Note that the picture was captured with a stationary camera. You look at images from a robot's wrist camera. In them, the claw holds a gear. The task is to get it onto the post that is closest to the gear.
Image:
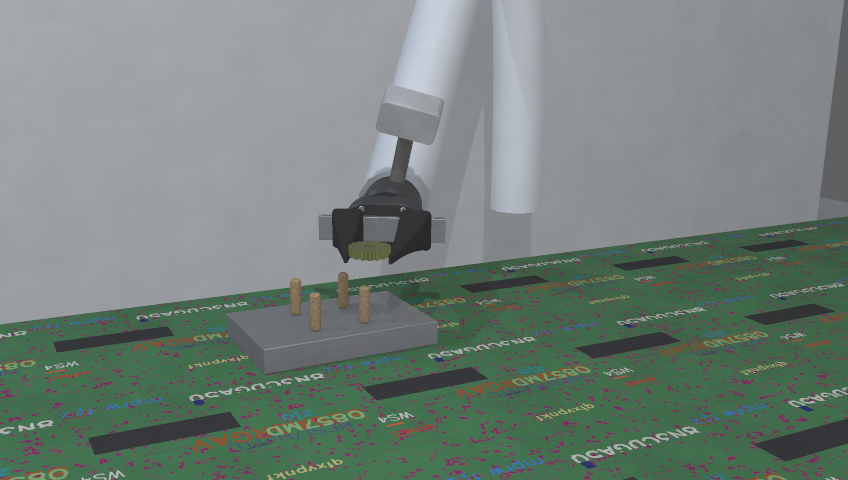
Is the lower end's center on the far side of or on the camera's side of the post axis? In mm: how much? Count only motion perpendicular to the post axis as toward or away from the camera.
Hard to tell from this view: somewhere between 1.0 mm to the far side and 12.0 mm to the far side. I'd look again from closer, or from another side.
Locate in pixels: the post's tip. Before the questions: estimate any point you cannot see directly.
(364, 286)
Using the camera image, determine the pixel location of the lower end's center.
(369, 255)
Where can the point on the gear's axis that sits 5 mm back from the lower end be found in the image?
(369, 248)
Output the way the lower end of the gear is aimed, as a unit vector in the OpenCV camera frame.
[-0.01, 0.97, 0.25]
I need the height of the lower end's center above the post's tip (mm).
22.7
